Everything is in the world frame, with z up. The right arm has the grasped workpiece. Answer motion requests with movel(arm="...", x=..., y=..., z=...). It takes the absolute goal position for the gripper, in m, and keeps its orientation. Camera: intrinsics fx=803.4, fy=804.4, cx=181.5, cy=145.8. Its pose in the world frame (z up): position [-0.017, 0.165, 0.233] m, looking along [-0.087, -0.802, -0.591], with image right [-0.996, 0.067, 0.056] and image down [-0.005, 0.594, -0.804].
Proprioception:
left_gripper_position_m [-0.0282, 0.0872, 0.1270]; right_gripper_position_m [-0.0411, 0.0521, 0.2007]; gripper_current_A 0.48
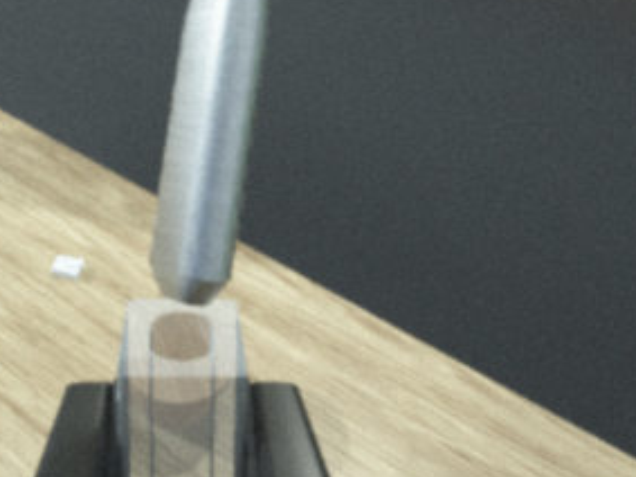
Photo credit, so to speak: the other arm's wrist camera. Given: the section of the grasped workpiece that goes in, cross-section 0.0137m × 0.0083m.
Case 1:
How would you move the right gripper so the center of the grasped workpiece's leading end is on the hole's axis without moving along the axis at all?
movel(arm="right", x=-0.0415, y=0.0433, z=0.1973)
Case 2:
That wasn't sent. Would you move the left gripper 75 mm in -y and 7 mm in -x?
movel(arm="left", x=-0.0352, y=0.0122, z=0.1270)
